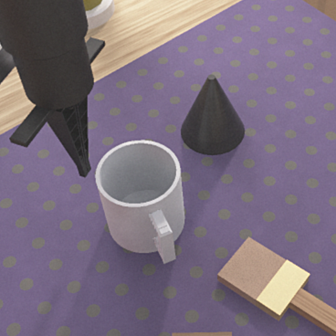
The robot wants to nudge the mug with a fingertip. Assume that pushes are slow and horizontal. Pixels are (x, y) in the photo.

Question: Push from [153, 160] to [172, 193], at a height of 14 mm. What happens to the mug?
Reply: It slides, and turns clockwise by about 25° (seen from above).
